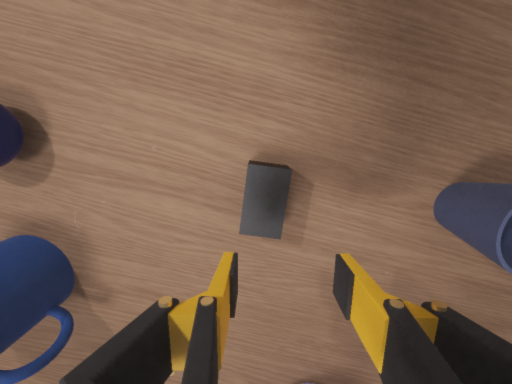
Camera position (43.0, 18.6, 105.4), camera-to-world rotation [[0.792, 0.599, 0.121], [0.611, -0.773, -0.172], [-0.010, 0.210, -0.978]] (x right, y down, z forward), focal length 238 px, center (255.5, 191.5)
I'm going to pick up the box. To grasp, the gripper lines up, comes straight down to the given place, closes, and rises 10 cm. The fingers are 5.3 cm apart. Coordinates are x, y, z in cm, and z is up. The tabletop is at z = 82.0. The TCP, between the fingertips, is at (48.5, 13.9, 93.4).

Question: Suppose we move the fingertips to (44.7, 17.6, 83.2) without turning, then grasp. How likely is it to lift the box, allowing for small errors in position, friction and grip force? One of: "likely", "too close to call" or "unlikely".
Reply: likely

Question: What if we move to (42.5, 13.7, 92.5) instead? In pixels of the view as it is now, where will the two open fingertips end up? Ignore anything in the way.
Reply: (150, 206) and (244, 207)

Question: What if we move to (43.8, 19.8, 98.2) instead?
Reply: (214, 126) and (396, 127)

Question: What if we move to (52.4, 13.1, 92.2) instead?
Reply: (280, 305) and (365, 306)

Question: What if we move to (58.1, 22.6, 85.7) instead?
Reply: (394, 213) and (457, 214)
